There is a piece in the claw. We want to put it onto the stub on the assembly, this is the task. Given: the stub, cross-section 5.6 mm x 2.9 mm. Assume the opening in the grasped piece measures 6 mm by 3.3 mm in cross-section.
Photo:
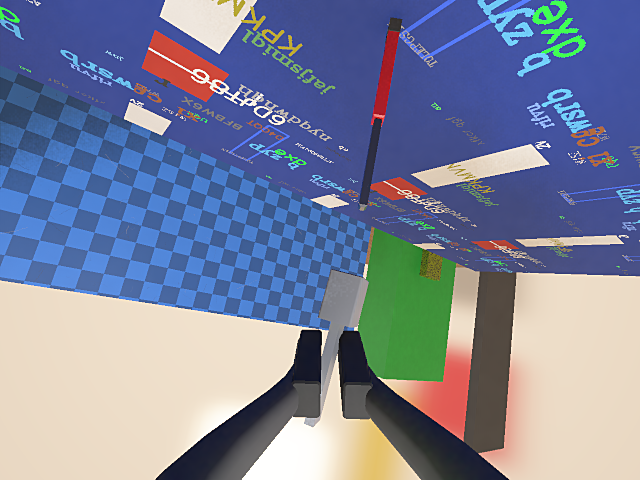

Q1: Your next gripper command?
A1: Tilt the piece's back end 5° right and 2° towards the camera, pivoting on its leading end. Turn it 16° clockwise, as seen from its back end. Shift the piece 1 mm away from the camera. Then guide it straight on.

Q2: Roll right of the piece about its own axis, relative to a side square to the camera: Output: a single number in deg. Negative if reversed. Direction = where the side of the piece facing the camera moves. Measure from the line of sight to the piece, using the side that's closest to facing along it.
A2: -12

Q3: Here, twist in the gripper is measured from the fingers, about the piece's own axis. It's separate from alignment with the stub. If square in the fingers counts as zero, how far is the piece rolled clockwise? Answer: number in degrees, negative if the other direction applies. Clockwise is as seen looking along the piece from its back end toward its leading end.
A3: -16
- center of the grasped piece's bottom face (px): (350, 275)
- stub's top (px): (362, 208)
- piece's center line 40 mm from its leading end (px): (318, 395)
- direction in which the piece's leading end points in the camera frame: [0.27, -0.95, 0.15]
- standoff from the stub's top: 24 mm
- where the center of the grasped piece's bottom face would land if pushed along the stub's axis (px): (362, 207)
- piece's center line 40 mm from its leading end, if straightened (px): (328, 400)
